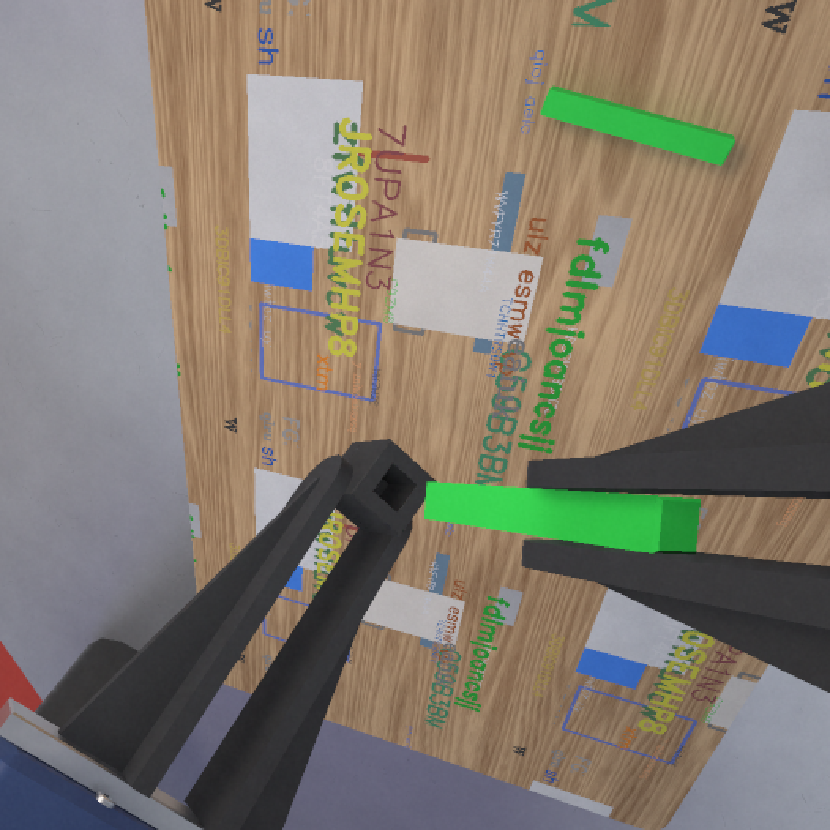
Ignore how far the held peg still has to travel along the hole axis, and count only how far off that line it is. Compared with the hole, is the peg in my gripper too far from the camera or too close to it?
It's too close to the camera.

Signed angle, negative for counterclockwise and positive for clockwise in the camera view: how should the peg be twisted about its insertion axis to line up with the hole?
35°

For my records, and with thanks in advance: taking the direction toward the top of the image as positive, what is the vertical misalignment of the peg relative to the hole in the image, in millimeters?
-2.6 mm
